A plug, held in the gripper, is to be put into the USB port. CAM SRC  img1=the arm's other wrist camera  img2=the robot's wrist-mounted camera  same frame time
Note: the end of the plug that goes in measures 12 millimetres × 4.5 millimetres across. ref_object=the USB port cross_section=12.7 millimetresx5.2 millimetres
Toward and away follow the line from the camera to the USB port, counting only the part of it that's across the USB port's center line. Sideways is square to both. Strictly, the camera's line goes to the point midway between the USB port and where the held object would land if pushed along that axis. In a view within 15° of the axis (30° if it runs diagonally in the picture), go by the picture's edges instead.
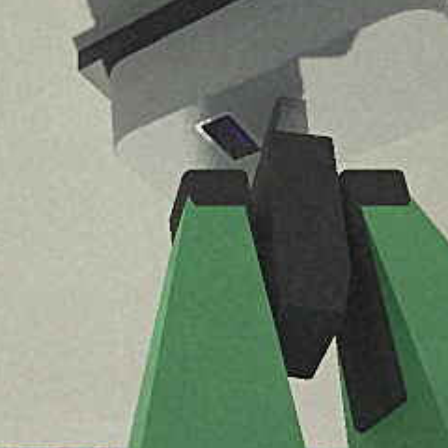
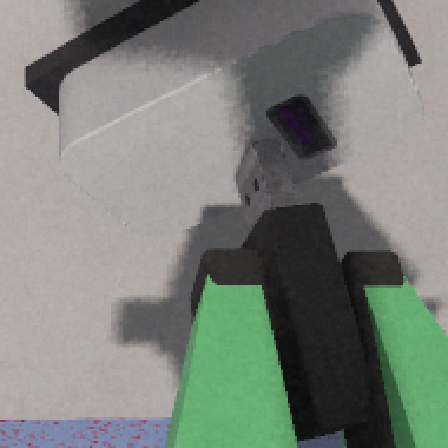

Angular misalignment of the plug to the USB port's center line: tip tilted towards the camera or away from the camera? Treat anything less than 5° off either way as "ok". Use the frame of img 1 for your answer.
away

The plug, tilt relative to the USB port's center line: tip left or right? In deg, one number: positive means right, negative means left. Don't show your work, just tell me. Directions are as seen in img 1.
+5

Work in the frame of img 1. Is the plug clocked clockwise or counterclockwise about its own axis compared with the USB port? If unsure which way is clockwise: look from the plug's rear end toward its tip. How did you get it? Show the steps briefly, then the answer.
Across its tip, its midline runs from (267, 125) to (295, 128)
Matched to the USB port, that would run from (268, 132) to (295, 121)
So it's rolled about 39° clockwise
So: clockwise

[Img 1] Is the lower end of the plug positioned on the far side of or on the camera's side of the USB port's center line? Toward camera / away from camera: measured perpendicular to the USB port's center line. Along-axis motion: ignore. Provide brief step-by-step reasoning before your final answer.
Img 1: tip at (281, 126), USB port at (231, 138)
Img 2: tip at (255, 158), USB port at (303, 128)
Let g be the gap along the axis, d the offset away from img 1's camera, and s the offset to the right in img 1
s ≈ 8.2 mm
In img 1 it looks -0.4 mm out along the axis: 0.81 g + 0.58 d - 0.02 s = -0.4
In img 2 it looks 2.7 mm out along the axis: 0.76 g - 0.65 d - 0.06 s = 2.7
Solving: g = 1.8 mm, d = -2.9 mm
So: camera's side

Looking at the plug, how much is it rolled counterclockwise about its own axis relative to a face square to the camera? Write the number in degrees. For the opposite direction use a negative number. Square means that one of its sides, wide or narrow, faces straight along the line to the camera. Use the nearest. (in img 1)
-17
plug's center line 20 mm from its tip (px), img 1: (288, 213)
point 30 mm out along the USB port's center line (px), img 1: (256, 299)
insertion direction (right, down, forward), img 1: [0.00, -0.86, 0.51]
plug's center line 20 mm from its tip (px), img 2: (289, 278)
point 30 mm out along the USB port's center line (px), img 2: (343, 297)
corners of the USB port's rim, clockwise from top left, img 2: (270, 111), (301, 97), (333, 144), (304, 156)
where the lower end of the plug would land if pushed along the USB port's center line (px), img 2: (254, 150)
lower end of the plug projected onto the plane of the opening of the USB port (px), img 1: (280, 118)
